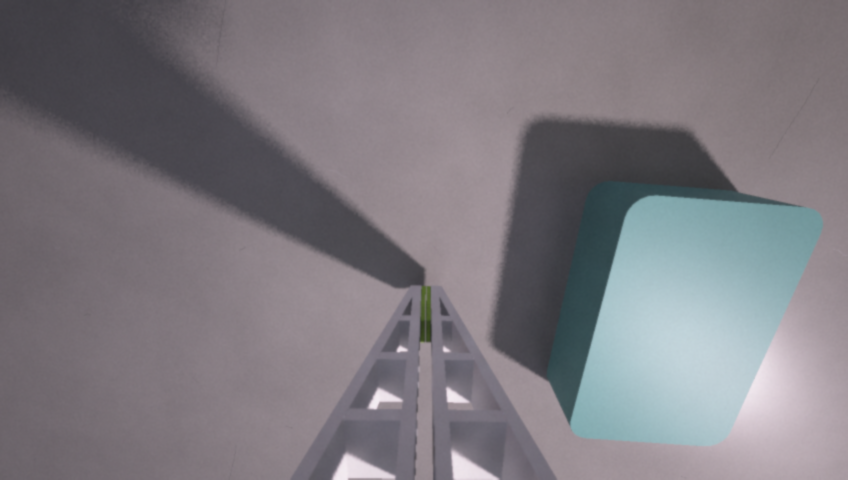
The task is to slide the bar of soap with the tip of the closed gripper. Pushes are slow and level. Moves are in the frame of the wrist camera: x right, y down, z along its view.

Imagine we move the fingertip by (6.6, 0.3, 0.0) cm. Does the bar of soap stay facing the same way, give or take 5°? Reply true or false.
true
